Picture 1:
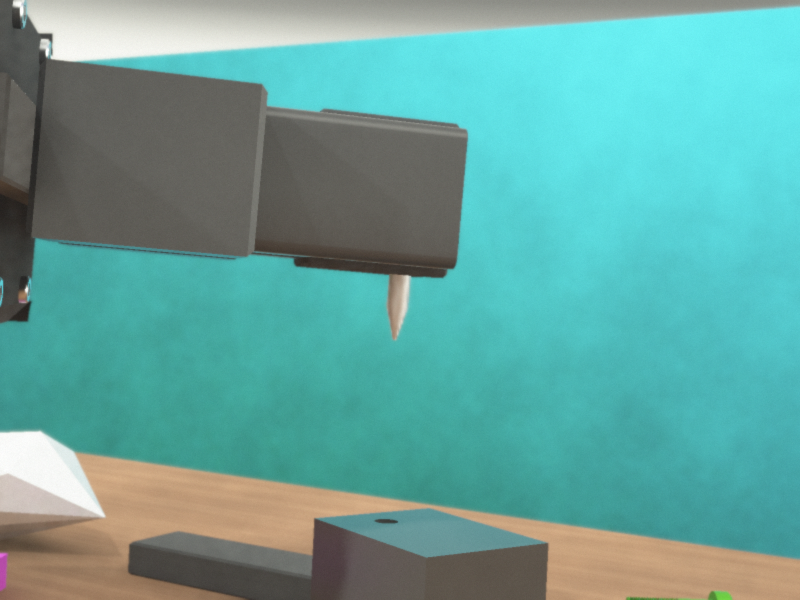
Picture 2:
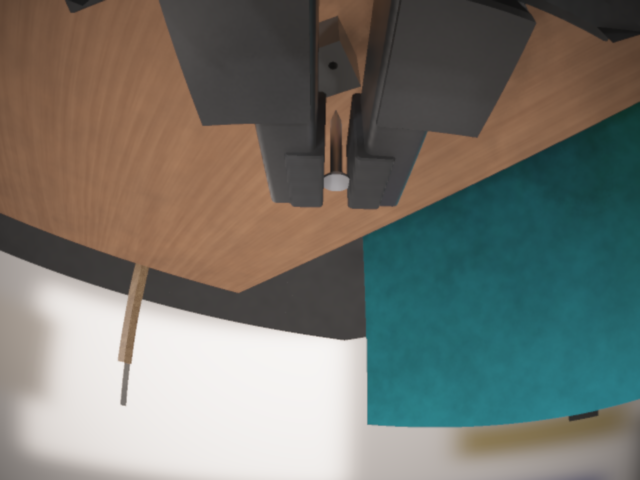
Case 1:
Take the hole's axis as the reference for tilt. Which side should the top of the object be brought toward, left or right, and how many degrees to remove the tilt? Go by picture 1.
Left, 2.2°
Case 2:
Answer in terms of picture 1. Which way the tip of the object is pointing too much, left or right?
It points too much to the left.
